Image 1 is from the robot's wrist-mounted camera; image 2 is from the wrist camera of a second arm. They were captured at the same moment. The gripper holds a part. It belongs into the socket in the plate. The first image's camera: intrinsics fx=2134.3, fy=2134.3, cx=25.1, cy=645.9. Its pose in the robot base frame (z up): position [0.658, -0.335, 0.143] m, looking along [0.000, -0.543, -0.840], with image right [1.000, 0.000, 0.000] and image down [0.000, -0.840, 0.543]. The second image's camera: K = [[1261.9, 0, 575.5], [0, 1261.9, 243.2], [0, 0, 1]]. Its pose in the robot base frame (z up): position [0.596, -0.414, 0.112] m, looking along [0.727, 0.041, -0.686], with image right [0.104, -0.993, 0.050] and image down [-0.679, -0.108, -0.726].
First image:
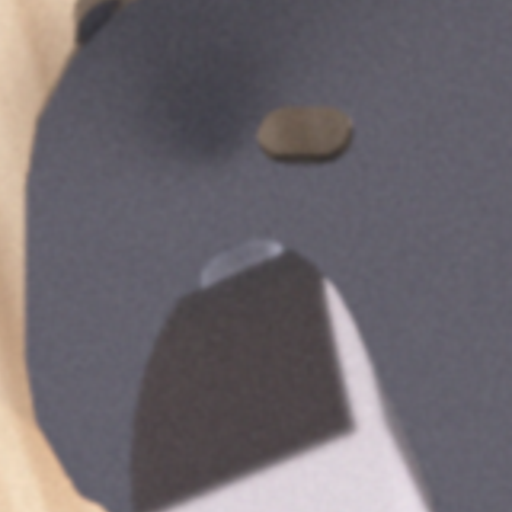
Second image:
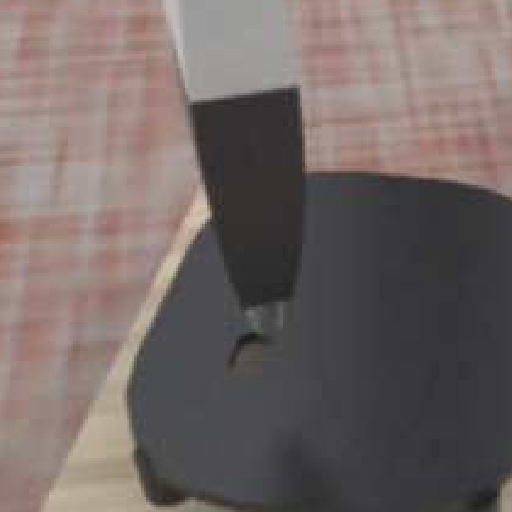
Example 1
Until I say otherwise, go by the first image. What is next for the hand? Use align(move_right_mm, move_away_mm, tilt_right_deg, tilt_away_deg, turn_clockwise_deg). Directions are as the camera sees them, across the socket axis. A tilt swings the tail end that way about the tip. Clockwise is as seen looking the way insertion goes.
align(5.4, -2.4, 1, -2, 27)
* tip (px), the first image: (240, 251)
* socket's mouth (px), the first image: (305, 135)
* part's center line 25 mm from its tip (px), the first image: (277, 468)
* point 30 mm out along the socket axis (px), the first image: (374, 348)
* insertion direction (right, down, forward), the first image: [0.00, -0.54, 0.84]
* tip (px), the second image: (267, 331)
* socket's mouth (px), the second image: (250, 352)
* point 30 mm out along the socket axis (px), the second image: (203, 105)
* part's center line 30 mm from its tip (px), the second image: (231, 60)
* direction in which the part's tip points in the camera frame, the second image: [-0.08, 0.71, 0.70]
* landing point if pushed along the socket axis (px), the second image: (277, 391)
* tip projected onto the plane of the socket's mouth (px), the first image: (229, 198)
